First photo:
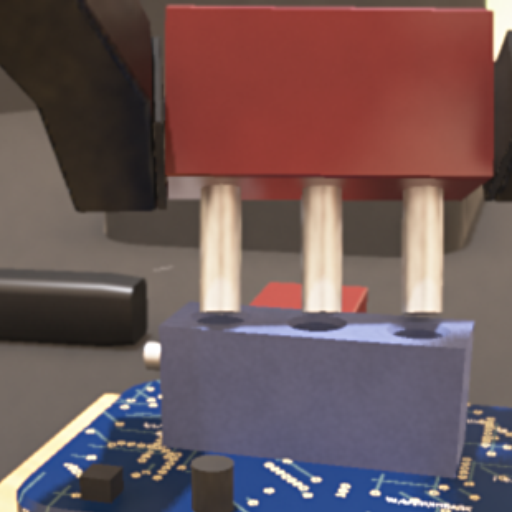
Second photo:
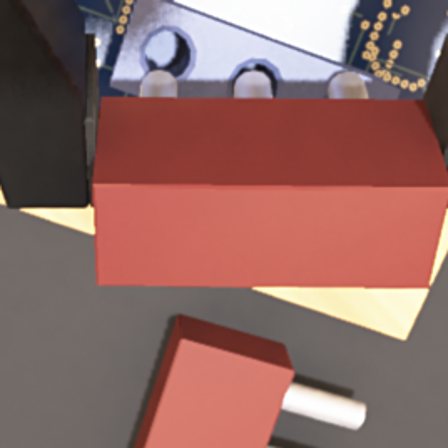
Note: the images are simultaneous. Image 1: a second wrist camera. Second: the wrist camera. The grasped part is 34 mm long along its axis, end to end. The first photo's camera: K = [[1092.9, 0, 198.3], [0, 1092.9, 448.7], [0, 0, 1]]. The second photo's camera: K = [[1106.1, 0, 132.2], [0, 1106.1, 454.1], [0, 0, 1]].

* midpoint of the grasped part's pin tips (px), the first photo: (321, 312)
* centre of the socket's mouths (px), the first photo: (316, 323)
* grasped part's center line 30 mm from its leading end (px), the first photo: (322, 58)
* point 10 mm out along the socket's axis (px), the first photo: (318, 239)
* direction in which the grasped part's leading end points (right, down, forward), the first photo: [0.00, 1.00, 0.03]
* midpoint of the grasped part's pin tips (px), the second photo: (252, 88)
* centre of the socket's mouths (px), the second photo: (255, 87)
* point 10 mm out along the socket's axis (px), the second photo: (263, 98)
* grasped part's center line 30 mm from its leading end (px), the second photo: (264, 221)
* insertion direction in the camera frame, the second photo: [0.01, -0.42, 0.91]
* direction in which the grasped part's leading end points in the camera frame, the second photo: [0.03, -0.72, 0.70]
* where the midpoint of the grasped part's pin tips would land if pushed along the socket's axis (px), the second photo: (251, 87)
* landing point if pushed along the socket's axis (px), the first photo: (320, 323)

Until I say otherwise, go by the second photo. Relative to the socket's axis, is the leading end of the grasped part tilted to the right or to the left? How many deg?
right, 1.4°

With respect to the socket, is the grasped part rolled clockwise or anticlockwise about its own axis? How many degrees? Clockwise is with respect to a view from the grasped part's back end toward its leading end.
anticlockwise, 18.9°

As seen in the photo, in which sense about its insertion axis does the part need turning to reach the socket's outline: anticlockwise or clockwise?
clockwise

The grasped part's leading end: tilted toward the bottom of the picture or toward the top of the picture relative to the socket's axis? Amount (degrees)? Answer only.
up, 20.7°

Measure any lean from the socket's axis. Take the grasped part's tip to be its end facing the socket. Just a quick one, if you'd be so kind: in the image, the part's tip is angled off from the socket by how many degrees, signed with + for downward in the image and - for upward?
-20.7°

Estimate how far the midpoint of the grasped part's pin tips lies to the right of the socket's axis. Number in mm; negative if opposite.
-1

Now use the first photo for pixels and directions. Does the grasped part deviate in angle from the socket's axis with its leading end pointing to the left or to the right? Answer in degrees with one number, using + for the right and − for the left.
1.2
